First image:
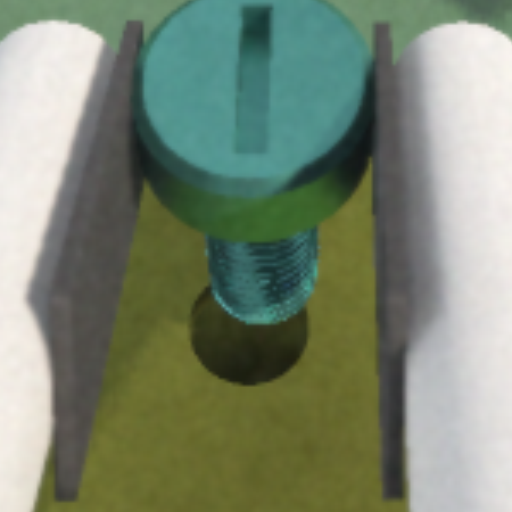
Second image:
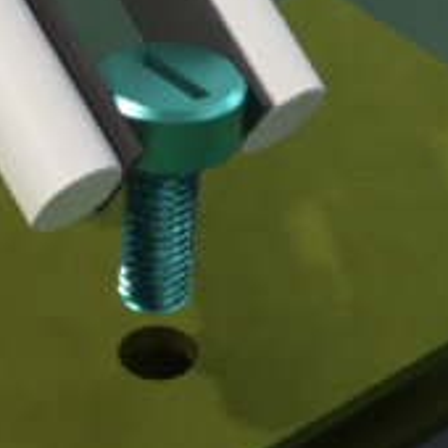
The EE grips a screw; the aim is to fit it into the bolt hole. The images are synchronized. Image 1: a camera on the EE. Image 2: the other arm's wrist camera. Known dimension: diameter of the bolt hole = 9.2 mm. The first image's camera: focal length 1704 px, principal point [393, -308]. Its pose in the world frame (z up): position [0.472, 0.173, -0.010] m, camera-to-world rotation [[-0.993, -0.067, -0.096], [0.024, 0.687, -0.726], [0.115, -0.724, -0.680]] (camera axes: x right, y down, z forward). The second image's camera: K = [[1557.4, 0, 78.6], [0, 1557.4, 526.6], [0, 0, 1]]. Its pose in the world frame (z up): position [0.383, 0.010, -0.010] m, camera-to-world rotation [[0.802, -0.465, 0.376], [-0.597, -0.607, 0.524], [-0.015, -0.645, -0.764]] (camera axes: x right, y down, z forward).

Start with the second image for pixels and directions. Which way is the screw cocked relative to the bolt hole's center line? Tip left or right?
left
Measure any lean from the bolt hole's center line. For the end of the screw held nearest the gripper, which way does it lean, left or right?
right
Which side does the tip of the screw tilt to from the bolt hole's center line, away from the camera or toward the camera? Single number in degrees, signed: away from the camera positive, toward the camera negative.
-5.0
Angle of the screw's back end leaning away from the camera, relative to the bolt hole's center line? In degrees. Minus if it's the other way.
5.0
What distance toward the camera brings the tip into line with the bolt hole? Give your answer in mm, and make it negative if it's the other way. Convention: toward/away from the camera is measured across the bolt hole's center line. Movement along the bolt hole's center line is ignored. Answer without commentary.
0
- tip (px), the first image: [264, 274]
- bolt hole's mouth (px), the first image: [249, 326]
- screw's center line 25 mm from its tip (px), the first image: [254, 92]
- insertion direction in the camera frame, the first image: [-0.12, 0.72, 0.68]
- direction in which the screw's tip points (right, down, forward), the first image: [-0.03, 0.70, 0.72]
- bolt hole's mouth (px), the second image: [157, 352]
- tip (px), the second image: [153, 295]
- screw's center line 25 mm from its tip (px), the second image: [169, 91]
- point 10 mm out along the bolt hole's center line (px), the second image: [159, 286]
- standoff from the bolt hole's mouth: 9 mm
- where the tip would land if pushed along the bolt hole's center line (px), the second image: [151, 352]
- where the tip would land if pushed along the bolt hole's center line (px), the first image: [256, 330]
